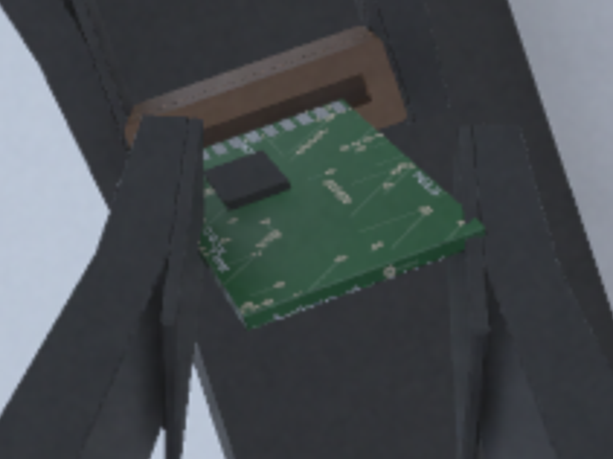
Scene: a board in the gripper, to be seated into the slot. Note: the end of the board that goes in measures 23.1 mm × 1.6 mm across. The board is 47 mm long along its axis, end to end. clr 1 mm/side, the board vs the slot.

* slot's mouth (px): (265, 123)
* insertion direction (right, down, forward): [-0.01, -0.15, 0.99]
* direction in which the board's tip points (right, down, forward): [-0.21, -0.29, 0.93]
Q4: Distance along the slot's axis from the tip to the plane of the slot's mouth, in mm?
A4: Unclear from nearly end-on: roughly 1 to 25 mm. A side view would settle it.
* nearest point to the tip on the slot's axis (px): (268, 133)
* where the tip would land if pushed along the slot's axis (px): (245, 129)
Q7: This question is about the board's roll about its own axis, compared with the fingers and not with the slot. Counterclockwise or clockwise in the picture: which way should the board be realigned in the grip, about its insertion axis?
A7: clockwise
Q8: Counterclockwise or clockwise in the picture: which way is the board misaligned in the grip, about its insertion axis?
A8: counterclockwise
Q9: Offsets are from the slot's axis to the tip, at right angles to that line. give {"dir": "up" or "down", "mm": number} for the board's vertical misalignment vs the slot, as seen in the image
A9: {"dir": "down", "mm": 0.7}
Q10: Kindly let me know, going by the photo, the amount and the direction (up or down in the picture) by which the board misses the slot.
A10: Down, 0.7 mm
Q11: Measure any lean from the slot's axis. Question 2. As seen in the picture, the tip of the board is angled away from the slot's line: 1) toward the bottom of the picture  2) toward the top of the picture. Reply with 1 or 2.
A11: 2
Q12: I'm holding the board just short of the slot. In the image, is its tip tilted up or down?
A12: Up
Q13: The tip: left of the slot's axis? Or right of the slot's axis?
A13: left
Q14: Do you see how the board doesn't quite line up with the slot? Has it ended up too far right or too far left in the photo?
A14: It's ended up too far left.
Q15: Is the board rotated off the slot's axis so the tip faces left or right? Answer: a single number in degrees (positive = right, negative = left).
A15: -12
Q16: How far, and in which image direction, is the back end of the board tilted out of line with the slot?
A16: 12° to the right
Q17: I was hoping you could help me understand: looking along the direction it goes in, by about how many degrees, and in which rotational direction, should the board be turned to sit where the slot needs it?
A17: 2° counterclockwise
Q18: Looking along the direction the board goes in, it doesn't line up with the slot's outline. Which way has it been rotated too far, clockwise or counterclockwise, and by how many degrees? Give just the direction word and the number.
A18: clockwise 2
